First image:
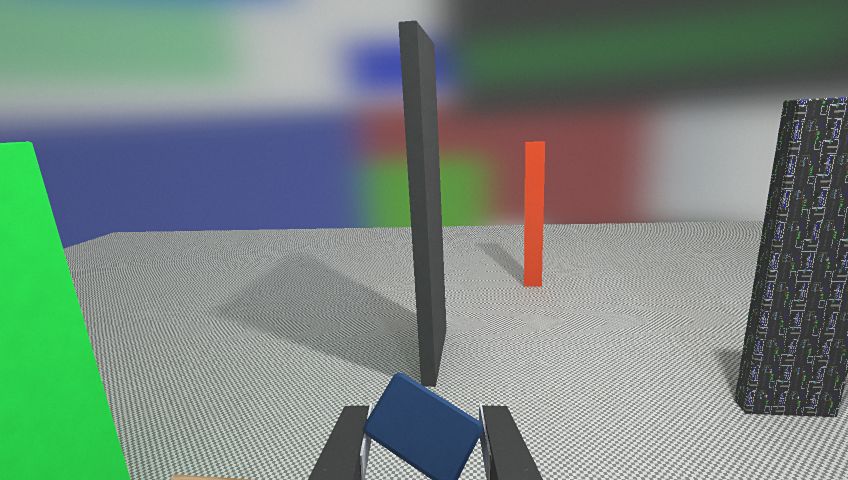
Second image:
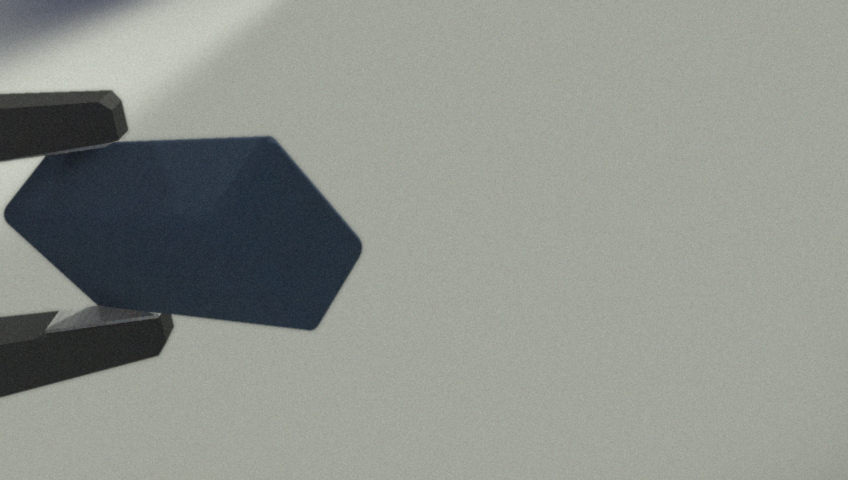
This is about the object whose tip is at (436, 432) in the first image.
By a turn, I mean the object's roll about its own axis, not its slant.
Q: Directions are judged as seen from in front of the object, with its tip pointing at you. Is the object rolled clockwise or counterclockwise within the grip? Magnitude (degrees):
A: 31 degrees counterclockwise
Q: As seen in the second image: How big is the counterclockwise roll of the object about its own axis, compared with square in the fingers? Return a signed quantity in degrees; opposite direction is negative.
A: 31
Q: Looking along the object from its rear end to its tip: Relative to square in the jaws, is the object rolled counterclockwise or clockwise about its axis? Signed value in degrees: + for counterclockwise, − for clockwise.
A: -31
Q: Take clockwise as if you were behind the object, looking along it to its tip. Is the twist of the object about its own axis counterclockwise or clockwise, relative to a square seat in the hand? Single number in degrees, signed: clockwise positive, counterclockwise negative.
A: 31
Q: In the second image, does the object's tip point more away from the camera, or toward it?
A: Toward
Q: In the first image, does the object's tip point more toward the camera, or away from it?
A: Away
